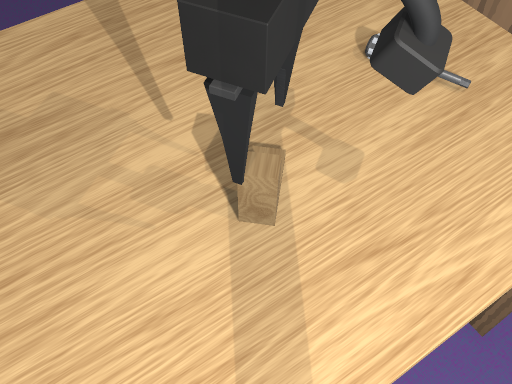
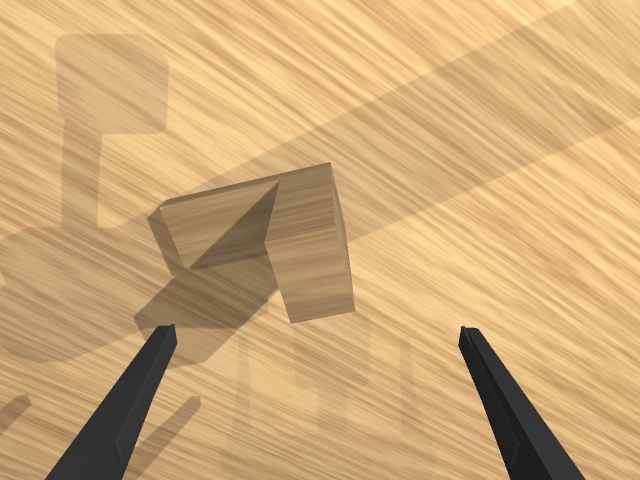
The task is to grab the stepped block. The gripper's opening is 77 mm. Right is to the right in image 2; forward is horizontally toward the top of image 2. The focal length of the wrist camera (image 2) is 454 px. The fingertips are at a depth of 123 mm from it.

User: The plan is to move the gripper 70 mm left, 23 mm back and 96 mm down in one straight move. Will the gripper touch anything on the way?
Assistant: Yes
